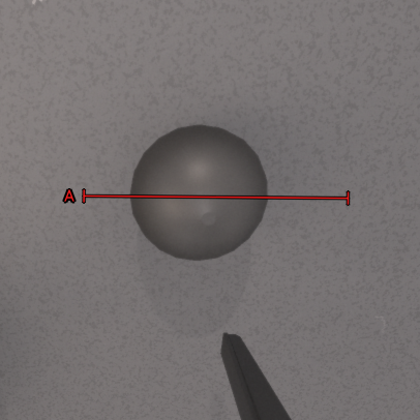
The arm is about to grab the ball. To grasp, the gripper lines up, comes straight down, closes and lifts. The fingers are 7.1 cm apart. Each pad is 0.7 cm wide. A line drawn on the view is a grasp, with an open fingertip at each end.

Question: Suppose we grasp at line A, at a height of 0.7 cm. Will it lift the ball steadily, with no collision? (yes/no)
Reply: yes
